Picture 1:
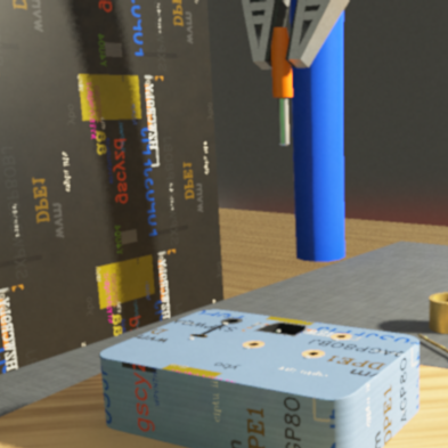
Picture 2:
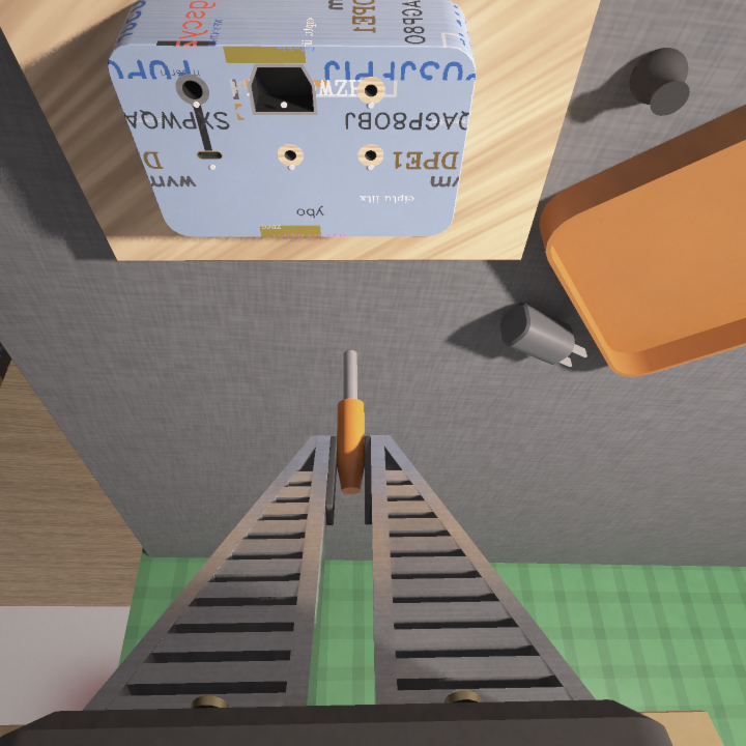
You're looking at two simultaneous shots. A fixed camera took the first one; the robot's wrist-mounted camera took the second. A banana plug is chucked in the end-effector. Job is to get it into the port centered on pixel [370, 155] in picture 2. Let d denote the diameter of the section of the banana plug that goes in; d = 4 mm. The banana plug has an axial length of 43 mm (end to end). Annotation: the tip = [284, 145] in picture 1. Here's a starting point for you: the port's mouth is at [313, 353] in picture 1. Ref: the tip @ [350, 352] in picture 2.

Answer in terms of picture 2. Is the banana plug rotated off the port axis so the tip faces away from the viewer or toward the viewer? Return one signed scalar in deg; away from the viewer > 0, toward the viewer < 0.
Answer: -1
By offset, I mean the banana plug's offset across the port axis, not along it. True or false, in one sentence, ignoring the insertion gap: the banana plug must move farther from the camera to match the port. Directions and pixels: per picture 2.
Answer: False, it must not move farther from the camera.
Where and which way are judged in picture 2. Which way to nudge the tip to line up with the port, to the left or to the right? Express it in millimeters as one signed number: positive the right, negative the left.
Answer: 7.0
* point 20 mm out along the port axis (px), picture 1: [311, 306]
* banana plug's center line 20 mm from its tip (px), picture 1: [282, 91]
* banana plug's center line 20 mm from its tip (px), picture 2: [350, 411]
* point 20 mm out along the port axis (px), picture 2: [371, 191]
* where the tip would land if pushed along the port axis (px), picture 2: [351, 168]
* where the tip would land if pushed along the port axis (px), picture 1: [291, 355]
